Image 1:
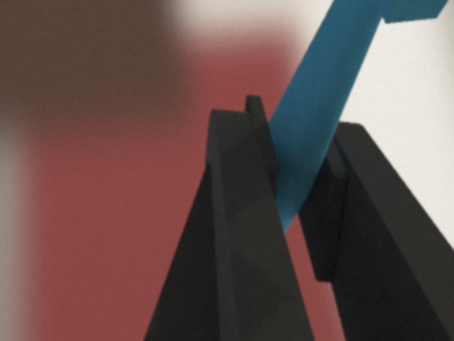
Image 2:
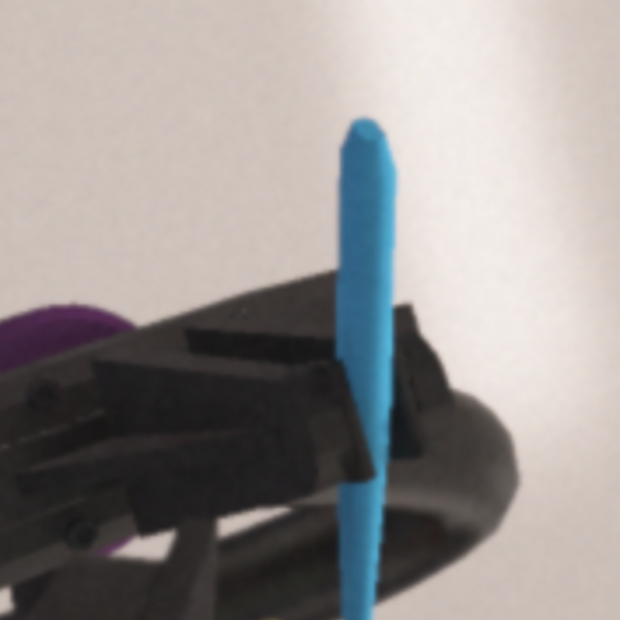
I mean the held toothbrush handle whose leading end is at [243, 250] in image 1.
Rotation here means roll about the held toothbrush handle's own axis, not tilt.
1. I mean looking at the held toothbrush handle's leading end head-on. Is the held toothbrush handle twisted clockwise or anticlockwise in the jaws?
Clockwise
